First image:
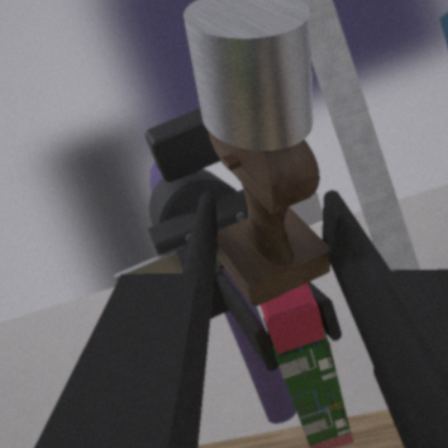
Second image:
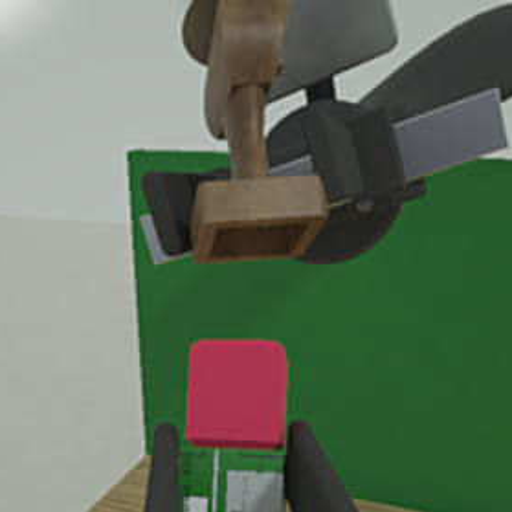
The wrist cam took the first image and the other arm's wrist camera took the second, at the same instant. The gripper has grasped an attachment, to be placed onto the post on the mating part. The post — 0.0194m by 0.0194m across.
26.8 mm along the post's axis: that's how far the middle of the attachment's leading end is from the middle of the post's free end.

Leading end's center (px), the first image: (271, 262)
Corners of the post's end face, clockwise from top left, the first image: (258, 284), (297, 271), (310, 302), (269, 316)
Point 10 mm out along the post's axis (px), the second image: (244, 303)
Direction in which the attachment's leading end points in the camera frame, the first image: [0.14, 0.76, 0.63]
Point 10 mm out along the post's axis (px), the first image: (278, 275)

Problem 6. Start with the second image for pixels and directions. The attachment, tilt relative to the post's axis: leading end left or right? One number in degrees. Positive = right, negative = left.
+8

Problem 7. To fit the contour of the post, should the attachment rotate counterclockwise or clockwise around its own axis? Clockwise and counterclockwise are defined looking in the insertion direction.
Clockwise
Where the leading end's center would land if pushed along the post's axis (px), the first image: (286, 311)
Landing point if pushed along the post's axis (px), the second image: (251, 355)
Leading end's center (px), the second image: (256, 241)
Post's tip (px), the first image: (283, 293)
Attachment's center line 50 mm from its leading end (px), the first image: (256, 126)
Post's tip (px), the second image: (242, 347)

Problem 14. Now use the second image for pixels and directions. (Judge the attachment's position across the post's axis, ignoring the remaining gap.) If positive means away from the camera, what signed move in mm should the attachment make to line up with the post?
-8.2 mm

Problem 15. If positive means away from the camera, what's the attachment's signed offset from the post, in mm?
+8.2 mm

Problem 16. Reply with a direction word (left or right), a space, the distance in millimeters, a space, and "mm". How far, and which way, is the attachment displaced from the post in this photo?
right 2.2 mm

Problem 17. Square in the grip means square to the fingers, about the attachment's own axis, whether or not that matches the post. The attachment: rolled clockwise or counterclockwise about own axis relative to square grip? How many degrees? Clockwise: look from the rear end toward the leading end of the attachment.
Counterclockwise, 26°
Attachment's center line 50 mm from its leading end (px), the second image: (235, 38)

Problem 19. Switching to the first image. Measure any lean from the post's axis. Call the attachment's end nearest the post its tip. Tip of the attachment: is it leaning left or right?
Left.
